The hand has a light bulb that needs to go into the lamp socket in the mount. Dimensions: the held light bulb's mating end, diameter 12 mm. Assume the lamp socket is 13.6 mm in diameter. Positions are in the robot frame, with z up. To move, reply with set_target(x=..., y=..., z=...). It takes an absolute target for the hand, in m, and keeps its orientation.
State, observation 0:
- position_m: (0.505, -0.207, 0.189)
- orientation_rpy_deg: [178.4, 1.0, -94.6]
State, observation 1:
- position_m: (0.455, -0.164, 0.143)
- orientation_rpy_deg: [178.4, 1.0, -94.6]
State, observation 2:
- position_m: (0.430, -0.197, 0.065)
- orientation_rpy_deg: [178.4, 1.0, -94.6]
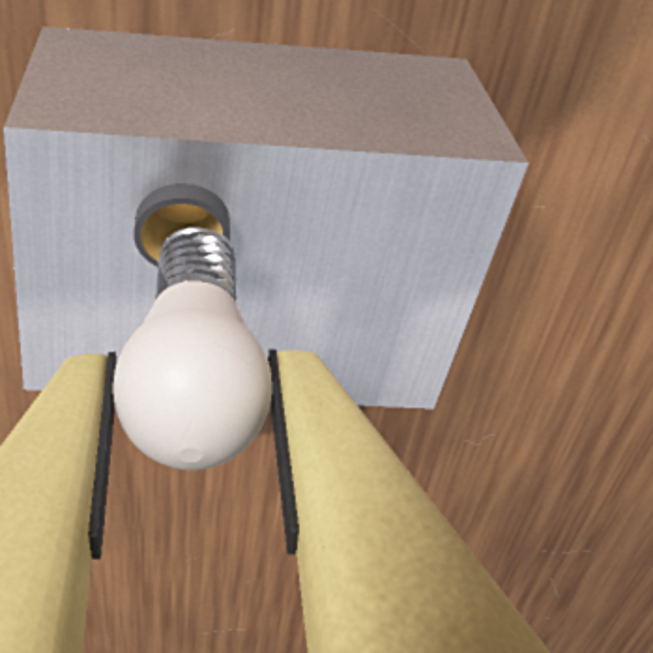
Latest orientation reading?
[178.4, 1.0, -94.6]

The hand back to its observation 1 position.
set_target(x=0.455, y=-0.164, z=0.143)

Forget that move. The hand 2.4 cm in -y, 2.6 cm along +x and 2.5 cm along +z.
set_target(x=0.456, y=-0.221, z=0.090)
